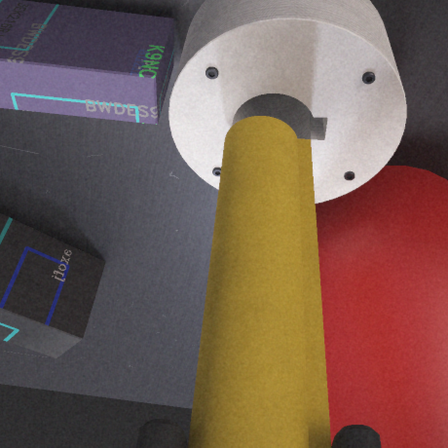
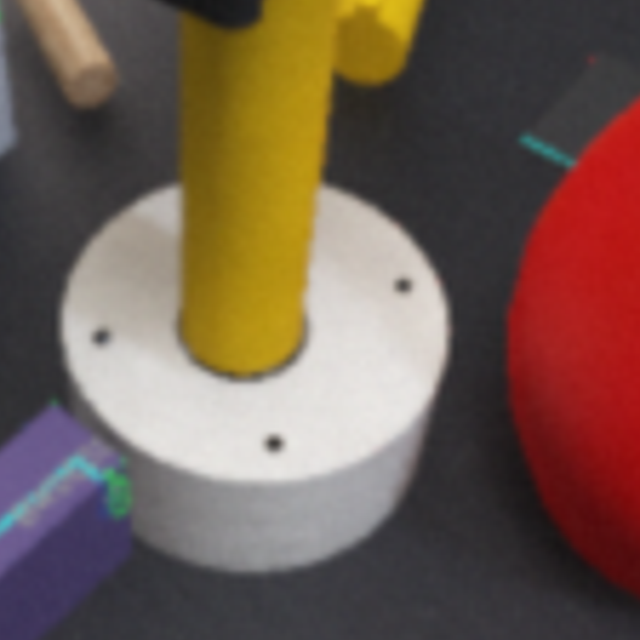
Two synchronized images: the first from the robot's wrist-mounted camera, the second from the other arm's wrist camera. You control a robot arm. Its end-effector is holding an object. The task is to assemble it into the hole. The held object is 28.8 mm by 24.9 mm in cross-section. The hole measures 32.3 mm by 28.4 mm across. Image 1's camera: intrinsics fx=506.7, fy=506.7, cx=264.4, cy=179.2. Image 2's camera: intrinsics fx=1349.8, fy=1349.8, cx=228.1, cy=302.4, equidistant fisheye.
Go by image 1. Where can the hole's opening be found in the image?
(273, 127)
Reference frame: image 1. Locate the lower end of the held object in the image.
(261, 145)
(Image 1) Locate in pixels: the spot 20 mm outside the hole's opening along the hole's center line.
(272, 167)
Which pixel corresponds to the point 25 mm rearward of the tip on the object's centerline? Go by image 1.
(259, 199)
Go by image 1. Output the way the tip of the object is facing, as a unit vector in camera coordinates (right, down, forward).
[0.02, -0.70, 0.71]
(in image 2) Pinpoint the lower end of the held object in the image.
(241, 322)
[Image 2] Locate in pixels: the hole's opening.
(243, 326)
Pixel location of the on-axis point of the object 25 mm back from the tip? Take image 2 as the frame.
(245, 241)
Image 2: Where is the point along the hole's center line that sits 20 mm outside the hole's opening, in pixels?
(246, 265)
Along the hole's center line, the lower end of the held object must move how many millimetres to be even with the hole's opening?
7.2 mm
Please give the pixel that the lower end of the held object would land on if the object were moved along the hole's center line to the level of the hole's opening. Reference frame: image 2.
(239, 344)
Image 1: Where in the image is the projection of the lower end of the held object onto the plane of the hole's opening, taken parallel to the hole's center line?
(261, 131)
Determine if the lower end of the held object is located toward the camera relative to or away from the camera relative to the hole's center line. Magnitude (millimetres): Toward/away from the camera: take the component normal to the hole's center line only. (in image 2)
toward, 4.4 mm
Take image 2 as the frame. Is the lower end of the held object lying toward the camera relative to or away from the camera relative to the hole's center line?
toward
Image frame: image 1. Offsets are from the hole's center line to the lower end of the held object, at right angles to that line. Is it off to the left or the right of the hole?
left
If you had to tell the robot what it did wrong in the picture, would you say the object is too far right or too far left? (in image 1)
I'd say it's too far left.
